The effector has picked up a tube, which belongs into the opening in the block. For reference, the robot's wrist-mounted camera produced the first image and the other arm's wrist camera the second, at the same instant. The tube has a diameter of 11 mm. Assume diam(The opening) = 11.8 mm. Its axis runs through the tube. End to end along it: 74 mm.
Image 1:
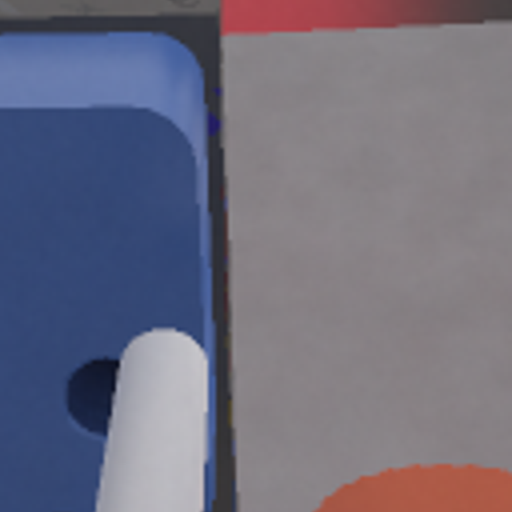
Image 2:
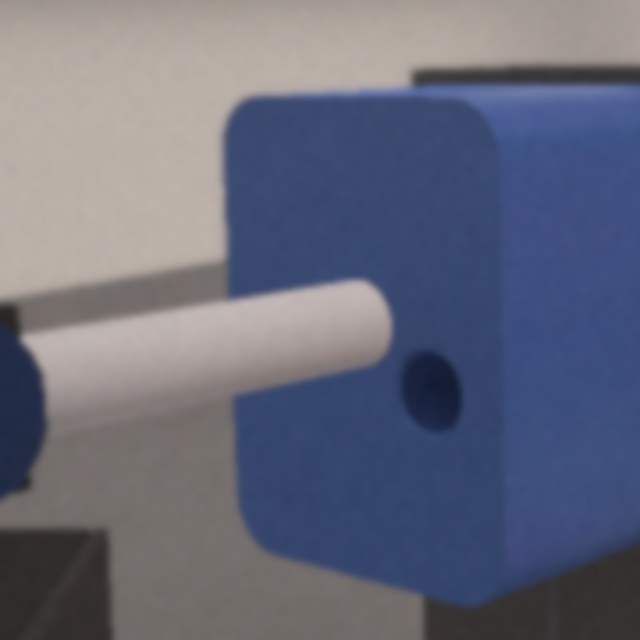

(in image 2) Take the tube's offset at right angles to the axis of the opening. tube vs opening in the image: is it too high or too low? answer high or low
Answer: high
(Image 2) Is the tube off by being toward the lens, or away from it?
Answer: Toward the lens, 12.9 mm.
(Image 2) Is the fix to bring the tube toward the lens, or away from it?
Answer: Away from the lens, 12.9 mm.
